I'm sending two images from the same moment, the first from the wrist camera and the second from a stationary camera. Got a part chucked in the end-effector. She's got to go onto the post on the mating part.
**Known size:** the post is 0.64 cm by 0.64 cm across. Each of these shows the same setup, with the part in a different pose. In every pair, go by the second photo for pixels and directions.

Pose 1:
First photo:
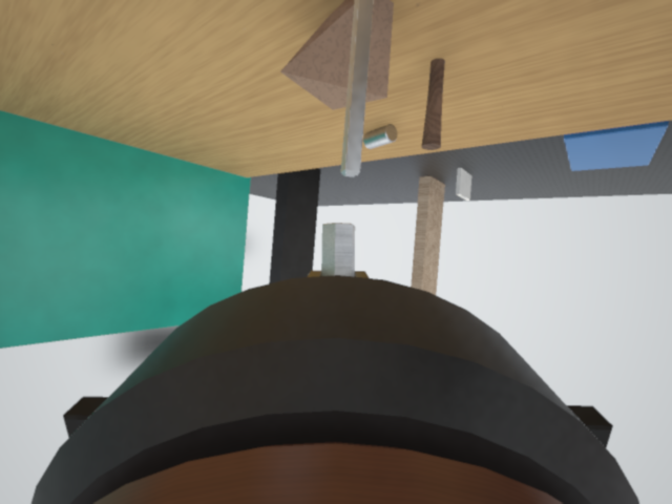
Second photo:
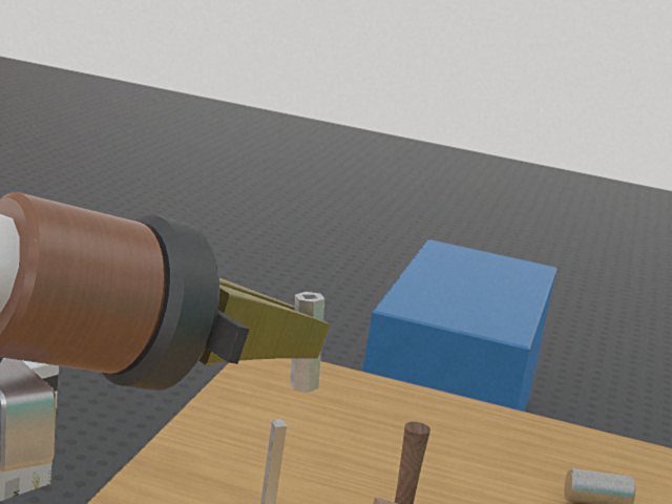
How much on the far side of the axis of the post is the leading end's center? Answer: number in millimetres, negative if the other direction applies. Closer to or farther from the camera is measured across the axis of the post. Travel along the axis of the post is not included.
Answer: 3.9
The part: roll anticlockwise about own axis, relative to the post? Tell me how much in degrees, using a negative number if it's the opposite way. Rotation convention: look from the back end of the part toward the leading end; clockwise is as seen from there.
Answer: -2
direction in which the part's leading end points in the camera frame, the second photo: [-0.07, 0.96, 0.29]

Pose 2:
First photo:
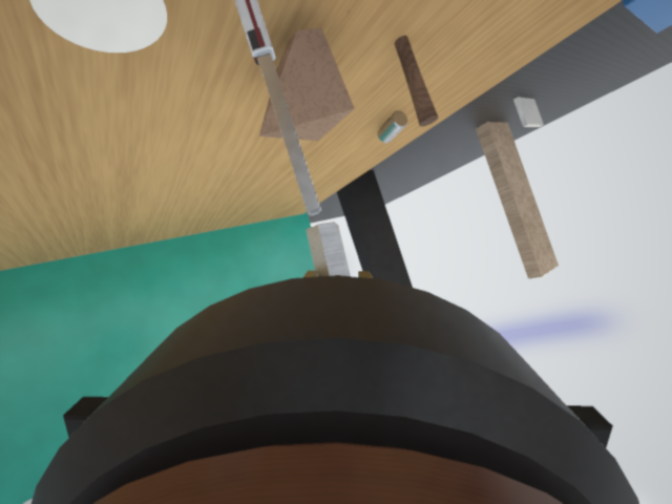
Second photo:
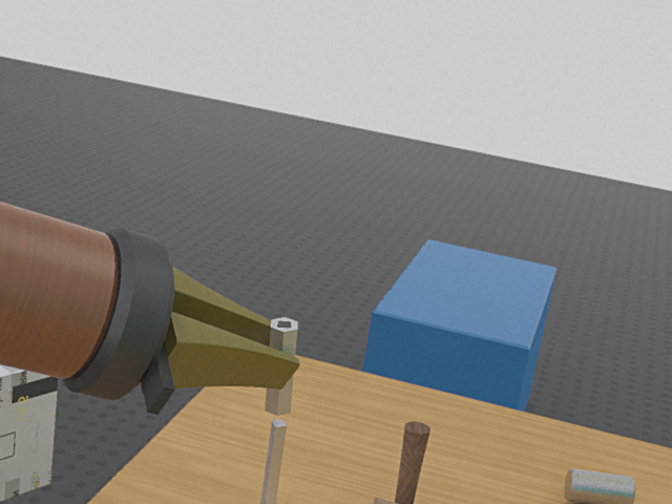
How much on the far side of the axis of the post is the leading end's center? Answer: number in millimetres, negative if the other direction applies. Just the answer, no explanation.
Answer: 0.7
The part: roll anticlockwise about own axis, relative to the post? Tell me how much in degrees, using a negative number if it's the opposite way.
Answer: -19
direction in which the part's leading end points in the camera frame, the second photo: [-0.09, 0.90, 0.42]

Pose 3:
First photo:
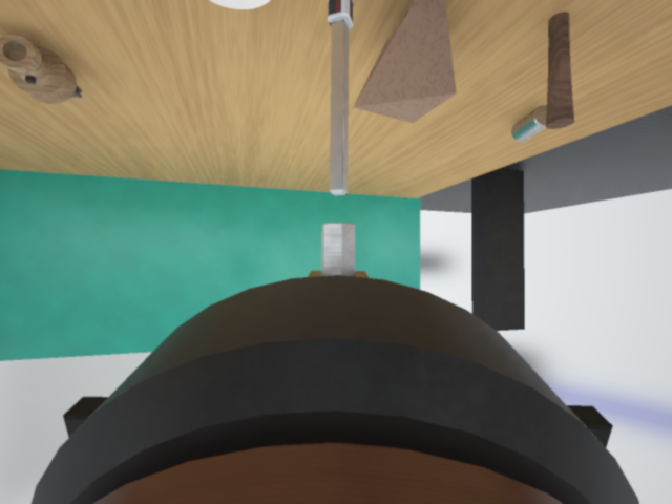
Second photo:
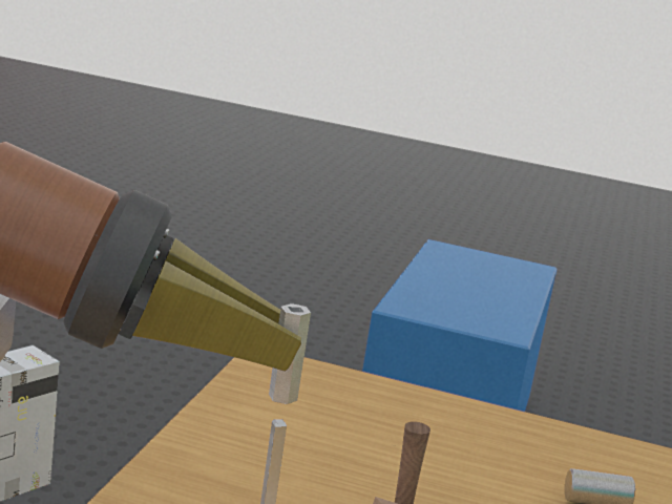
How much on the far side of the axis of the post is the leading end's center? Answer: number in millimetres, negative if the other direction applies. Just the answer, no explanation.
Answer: 0.0
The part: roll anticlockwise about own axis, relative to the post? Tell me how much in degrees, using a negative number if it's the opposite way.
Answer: 0
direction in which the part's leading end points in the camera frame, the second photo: [-0.15, 0.94, 0.31]
